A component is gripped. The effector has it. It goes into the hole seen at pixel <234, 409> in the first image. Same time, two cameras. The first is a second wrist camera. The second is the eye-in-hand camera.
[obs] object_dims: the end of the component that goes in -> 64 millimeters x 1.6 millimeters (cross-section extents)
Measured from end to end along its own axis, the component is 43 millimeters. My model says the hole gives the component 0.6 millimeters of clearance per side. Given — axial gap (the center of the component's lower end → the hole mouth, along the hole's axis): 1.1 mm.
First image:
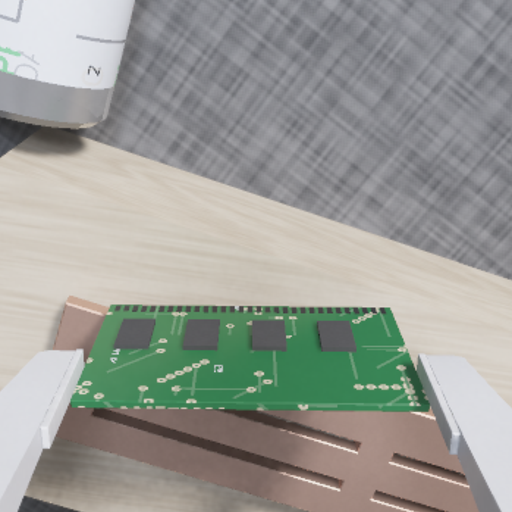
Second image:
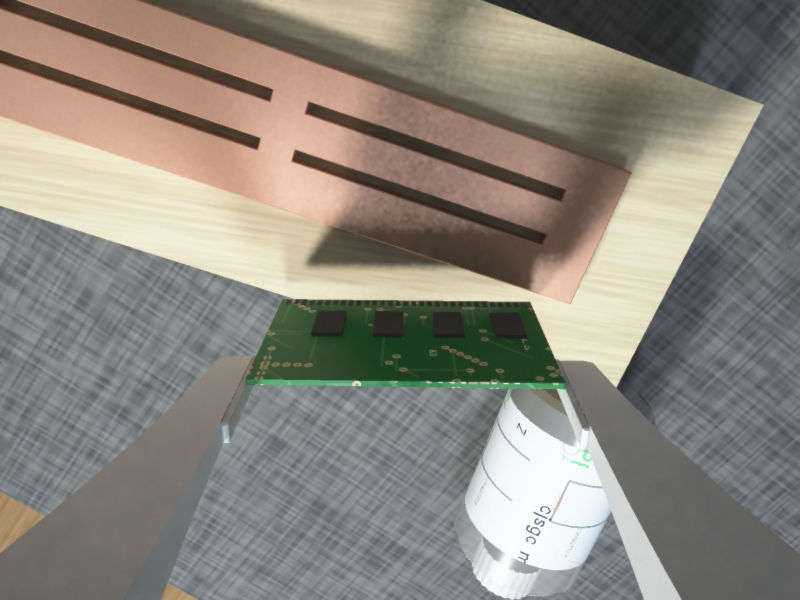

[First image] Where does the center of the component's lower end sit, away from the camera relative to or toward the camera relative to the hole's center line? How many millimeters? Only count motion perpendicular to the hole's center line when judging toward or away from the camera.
Toward, 27.3 mm

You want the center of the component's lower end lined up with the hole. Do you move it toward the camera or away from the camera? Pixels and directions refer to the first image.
Away

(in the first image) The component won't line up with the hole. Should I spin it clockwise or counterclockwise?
Spin it 18° clockwise.

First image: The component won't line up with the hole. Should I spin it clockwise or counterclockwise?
Spin it 18° clockwise.

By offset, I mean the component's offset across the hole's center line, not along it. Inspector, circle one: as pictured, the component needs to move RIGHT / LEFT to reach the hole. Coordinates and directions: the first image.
Left

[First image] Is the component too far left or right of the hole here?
right
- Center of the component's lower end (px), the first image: (249, 308)
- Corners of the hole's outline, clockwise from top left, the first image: (107, 365), (361, 443), (357, 452), (104, 375)
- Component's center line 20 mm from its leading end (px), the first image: (249, 347)
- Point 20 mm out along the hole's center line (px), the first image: (232, 457)
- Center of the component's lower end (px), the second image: (405, 302)
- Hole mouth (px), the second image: (421, 198)
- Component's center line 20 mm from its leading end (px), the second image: (405, 335)
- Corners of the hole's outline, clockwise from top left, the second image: (295, 149), (546, 234), (541, 245), (292, 161)
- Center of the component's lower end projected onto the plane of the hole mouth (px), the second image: (406, 301)
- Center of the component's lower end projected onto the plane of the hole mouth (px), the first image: (249, 306)

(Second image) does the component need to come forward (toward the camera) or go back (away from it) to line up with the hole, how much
forward, 27.1 mm

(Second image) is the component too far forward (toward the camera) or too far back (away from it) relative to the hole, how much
too far back, 27.1 mm

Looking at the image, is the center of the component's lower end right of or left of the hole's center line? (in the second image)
Left
